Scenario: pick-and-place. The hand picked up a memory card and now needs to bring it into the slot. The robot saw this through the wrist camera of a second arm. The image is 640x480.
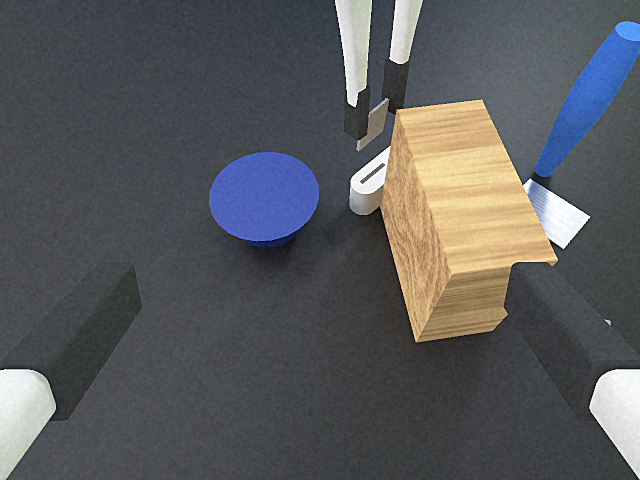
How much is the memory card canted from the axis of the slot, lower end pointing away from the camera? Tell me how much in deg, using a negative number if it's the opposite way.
+7
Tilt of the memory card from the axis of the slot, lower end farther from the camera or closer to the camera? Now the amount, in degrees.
7 deg farther
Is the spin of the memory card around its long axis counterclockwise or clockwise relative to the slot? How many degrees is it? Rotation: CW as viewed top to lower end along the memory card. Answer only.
0 deg
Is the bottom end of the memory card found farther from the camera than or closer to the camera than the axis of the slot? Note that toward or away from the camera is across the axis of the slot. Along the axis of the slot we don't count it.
farther
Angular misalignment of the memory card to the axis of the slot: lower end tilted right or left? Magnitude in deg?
2 deg left
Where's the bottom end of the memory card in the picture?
[369, 140]
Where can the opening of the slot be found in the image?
[372, 173]
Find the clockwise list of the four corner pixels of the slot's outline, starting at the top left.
[359, 181], [382, 162], [385, 164], [362, 184]
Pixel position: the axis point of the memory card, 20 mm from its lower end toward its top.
[372, 121]
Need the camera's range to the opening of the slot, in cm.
33.4 cm
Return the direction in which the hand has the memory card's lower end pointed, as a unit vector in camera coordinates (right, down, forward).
[0.00, 0.39, 0.92]
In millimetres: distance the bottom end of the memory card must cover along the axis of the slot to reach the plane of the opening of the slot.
29 mm
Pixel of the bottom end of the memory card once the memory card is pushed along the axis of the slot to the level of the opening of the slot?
[366, 168]
